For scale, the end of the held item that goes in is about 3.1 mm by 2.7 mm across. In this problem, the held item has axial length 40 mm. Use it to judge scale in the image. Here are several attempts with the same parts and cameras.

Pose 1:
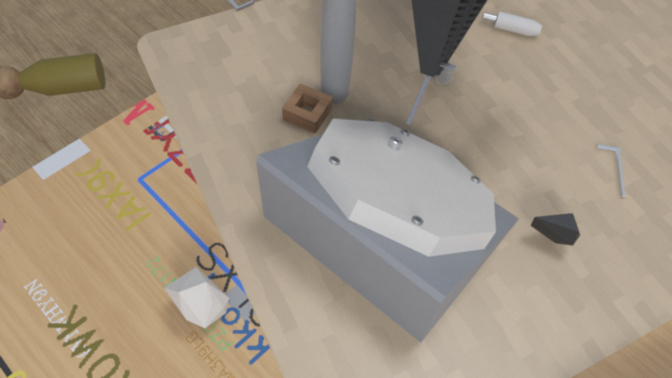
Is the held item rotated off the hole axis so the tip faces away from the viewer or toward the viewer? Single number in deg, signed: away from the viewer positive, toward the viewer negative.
-21.6
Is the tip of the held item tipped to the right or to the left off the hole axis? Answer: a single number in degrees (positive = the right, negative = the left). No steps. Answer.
+4.3
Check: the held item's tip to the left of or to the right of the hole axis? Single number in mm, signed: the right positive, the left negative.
+2
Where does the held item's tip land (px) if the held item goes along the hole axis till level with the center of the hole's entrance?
(401, 136)
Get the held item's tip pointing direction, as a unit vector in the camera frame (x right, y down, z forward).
[-0.38, 0.92, 0.14]

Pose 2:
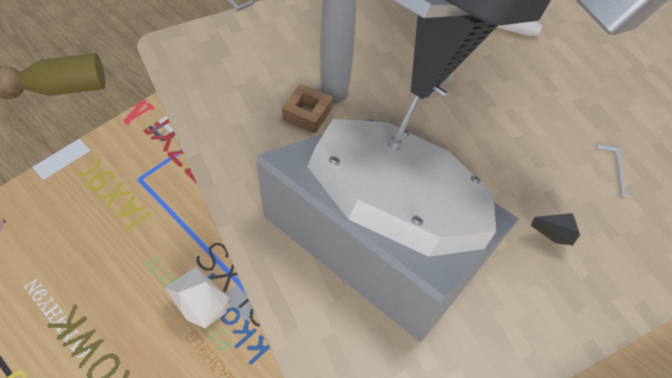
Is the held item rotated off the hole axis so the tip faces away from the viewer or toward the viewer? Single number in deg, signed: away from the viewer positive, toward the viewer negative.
0.0
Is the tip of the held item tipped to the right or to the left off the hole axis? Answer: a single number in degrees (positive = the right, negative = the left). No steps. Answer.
0.0
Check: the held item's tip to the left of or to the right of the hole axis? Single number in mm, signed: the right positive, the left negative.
0
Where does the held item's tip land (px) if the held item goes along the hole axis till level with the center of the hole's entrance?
(395, 142)
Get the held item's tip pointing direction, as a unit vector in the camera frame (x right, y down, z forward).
[-0.37, 0.78, 0.50]

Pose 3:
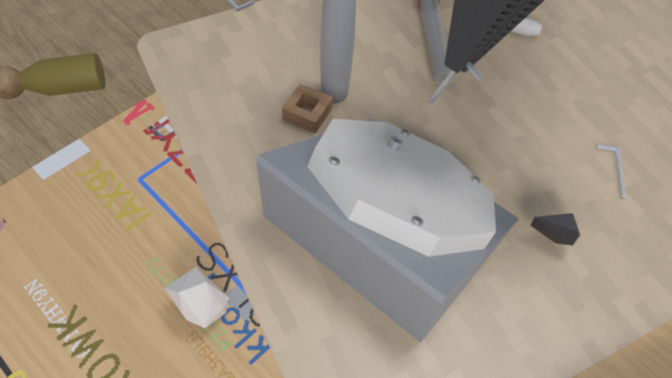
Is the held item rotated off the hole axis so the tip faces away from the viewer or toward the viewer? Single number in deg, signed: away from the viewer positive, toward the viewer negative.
+29.5
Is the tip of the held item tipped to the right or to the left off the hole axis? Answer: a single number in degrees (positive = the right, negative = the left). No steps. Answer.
-6.9
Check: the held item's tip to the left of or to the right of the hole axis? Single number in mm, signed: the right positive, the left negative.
+7
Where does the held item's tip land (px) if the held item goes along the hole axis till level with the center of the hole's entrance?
(408, 144)
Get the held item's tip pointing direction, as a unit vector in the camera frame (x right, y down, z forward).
[-0.30, 0.42, 0.86]

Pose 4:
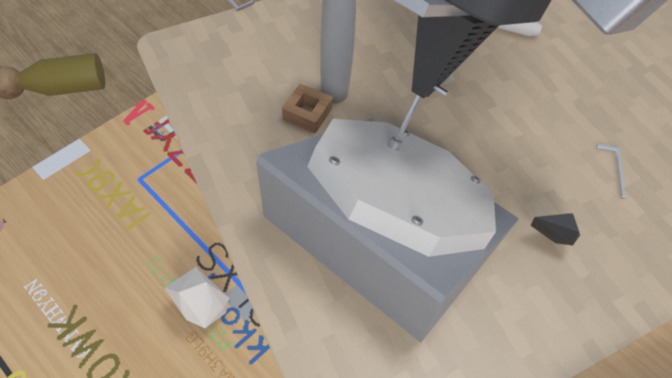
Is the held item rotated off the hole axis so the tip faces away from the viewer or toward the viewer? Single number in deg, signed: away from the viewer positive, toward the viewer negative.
0.0
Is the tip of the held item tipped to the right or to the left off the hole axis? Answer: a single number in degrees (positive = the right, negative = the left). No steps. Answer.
0.0
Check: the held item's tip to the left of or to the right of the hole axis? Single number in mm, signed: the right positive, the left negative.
0
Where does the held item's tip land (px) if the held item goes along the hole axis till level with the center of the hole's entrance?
(396, 139)
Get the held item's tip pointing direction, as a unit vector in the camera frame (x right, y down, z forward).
[-0.37, 0.78, 0.50]

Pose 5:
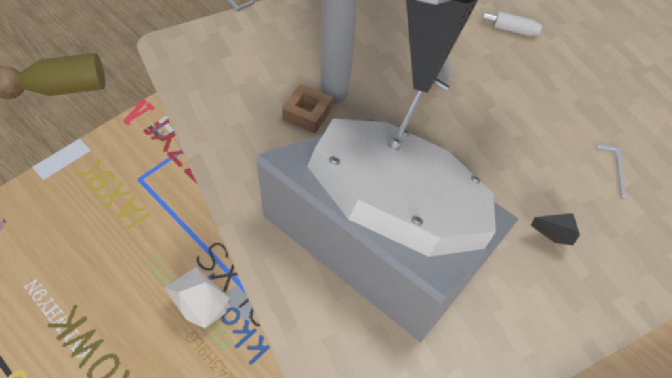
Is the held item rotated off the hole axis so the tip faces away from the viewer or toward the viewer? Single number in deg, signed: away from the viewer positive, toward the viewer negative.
-0.7
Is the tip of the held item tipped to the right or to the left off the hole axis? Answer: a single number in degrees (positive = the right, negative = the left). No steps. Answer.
-0.2
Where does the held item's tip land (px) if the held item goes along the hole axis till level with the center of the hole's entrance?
(397, 138)
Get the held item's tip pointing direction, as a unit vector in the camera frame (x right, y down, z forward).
[-0.38, 0.79, 0.49]

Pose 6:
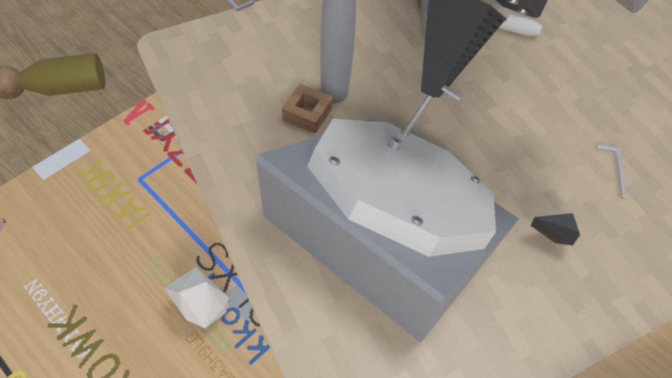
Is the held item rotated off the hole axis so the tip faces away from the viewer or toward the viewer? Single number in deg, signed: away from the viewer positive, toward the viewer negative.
+17.3
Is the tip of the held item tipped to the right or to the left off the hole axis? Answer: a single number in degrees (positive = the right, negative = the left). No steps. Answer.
-5.6
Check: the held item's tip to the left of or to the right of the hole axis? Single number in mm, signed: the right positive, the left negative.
+2
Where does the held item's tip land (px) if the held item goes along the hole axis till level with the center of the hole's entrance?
(400, 142)
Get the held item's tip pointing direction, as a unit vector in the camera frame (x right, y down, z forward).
[-0.36, 0.58, 0.73]

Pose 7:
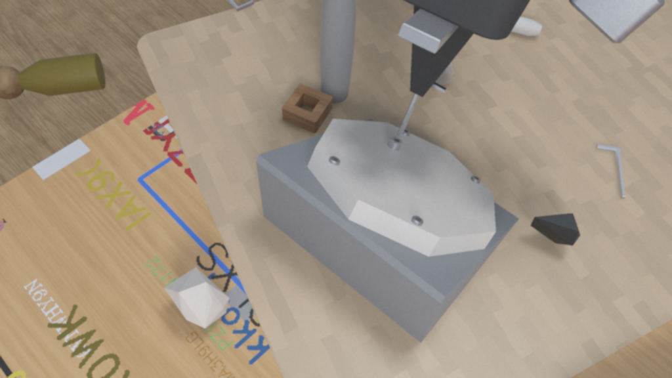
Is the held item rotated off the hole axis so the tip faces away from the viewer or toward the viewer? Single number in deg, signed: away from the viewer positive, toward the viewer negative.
+8.4
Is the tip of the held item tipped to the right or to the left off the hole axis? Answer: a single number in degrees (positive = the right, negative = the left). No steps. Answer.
+2.7
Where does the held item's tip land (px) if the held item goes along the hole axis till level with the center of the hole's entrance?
(397, 138)
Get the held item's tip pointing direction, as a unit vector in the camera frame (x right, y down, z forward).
[-0.29, 0.73, 0.61]

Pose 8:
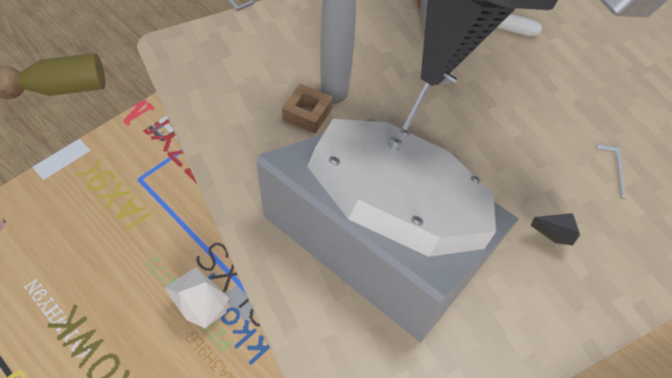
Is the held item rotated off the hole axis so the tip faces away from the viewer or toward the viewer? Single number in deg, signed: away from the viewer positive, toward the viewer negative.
-2.4
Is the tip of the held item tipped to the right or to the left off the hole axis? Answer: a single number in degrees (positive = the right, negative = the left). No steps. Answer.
-0.7
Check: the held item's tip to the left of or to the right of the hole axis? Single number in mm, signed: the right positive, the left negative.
+1
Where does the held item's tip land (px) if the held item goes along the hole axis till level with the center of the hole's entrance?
(398, 141)
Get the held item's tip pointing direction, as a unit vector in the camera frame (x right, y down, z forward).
[-0.39, 0.80, 0.46]
